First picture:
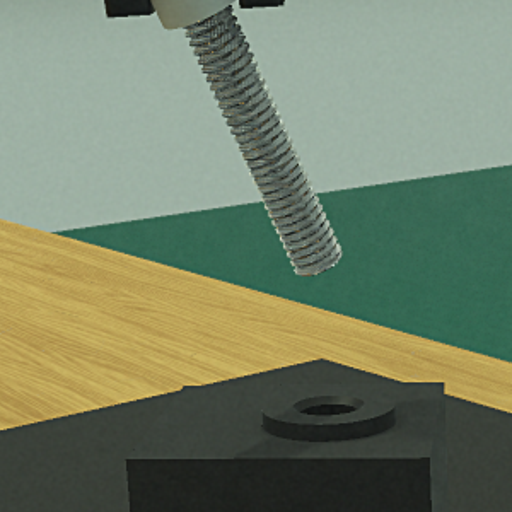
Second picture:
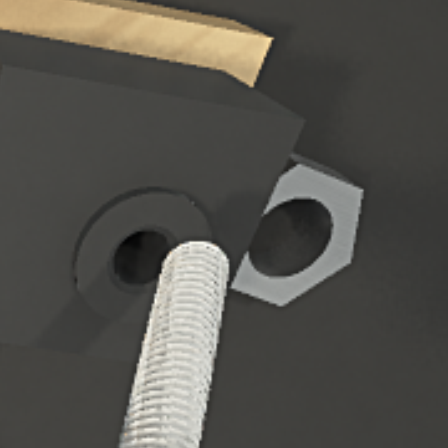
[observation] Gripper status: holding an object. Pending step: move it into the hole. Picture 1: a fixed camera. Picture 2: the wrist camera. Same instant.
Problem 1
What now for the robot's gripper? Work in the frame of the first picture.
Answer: Tilt the object's rear end 20° right and 15° to the far side, pivoting on its tip. Move the object 9.2 mm to the near side. Then guide it straight in.
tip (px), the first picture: [319, 263]
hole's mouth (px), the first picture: [328, 405]
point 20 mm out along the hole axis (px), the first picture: [323, 301]
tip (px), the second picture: [195, 267]
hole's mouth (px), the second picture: [143, 261]
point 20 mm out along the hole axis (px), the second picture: [173, 306]
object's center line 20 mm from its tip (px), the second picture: [179, 347]
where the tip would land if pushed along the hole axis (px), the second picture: [153, 212]
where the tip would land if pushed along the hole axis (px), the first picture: [326, 392]
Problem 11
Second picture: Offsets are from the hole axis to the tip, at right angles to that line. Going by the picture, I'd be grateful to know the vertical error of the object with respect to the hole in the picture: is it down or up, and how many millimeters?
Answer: Up, 9.2 mm
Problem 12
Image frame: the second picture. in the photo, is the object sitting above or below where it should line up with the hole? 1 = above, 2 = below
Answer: 1
